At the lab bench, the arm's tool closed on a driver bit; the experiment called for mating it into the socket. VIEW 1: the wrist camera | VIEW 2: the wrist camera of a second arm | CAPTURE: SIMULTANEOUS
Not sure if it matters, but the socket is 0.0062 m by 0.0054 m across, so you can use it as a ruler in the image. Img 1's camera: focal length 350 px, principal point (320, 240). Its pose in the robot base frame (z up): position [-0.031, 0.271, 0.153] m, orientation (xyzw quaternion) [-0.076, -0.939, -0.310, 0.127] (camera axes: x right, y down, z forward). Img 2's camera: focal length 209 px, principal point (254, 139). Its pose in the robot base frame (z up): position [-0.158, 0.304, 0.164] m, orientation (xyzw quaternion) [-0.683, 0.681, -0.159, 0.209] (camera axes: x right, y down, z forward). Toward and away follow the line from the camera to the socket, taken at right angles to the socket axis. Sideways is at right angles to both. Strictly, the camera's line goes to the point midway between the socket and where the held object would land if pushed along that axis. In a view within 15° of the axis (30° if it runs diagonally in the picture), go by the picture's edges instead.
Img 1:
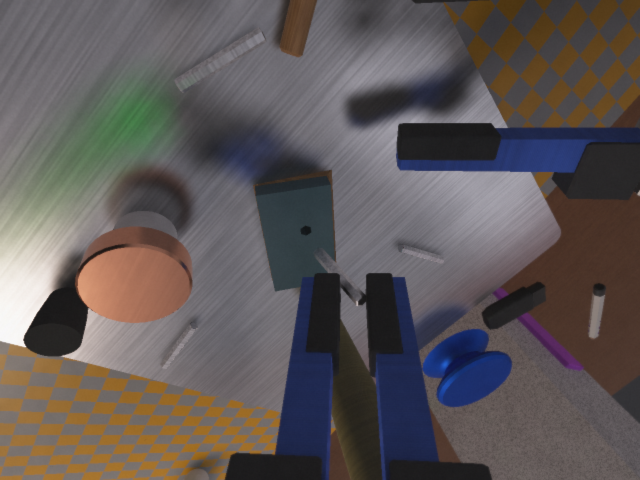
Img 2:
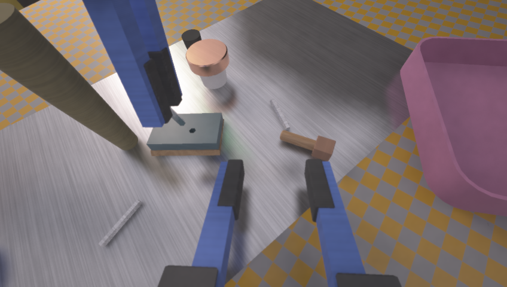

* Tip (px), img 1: (317, 251)
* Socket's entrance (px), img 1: (305, 230)
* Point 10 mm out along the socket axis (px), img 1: (309, 242)
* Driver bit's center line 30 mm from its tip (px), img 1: (352, 290)
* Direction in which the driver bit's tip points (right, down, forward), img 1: [-0.48, -0.51, 0.71]
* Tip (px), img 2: (182, 123)
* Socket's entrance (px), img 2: (192, 130)
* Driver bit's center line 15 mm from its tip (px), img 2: (174, 115)
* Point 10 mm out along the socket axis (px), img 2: (188, 123)
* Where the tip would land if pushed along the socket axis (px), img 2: (188, 133)
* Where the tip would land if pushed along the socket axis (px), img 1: (312, 234)

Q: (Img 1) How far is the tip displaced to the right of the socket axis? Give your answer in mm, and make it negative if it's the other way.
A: 2.7

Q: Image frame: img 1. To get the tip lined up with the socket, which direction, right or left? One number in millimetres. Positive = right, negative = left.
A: -2.7

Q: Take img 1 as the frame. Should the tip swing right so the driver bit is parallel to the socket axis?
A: Yes

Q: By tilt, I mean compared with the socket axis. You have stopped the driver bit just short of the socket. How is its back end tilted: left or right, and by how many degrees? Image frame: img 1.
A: Right, 18°

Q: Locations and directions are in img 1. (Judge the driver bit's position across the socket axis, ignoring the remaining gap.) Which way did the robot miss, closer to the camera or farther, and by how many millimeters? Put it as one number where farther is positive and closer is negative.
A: +3.7 mm

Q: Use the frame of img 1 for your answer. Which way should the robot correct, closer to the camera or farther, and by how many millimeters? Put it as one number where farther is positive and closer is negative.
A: -3.7 mm

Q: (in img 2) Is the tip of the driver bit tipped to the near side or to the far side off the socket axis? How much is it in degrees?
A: Far side, 15°

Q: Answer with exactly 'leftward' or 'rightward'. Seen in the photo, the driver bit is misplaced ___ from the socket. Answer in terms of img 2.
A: leftward

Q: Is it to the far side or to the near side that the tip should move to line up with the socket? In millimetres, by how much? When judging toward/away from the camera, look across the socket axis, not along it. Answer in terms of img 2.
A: Far side, 1.1 mm

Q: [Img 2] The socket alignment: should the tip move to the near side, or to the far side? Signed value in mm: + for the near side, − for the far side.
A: -1.1
